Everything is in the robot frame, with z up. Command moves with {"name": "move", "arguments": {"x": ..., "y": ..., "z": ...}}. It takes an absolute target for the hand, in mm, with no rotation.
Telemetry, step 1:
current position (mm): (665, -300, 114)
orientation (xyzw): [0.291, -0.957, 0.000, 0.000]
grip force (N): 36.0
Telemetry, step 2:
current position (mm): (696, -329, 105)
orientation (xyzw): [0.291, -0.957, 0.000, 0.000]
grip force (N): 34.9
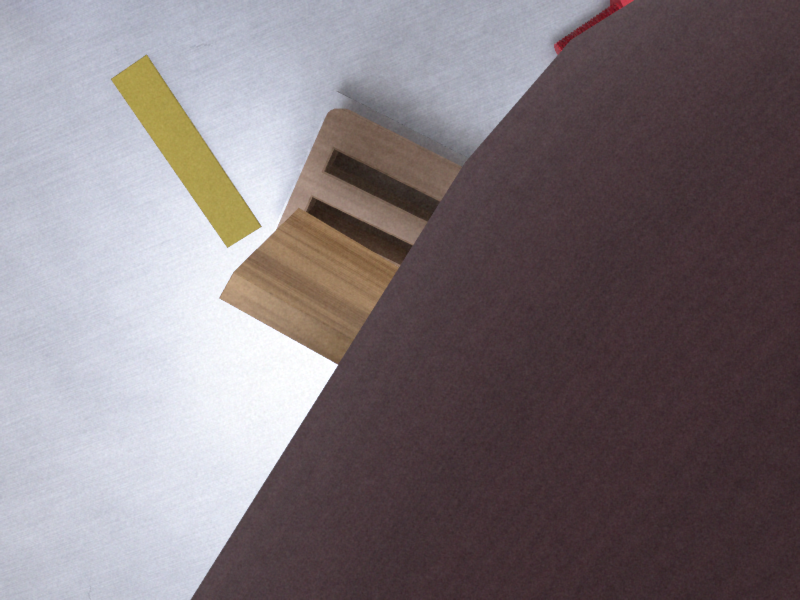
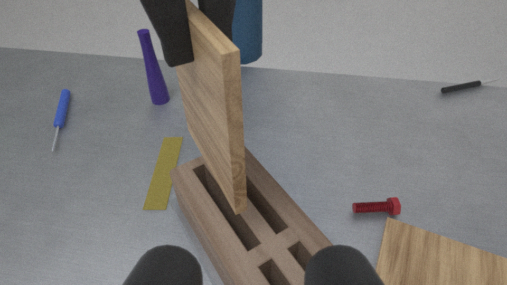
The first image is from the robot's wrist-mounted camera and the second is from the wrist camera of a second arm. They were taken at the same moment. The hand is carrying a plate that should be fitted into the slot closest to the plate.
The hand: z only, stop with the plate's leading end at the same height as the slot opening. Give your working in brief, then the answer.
Now at (696, -329, 105)
Move by (0, 0, -31)
x: 696 + 0 = 696
y: -329 + 0 = -329
z: 105 - 31 = 74
So: {"name": "move", "arguments": {"x": 696, "y": -329, "z": 74}}
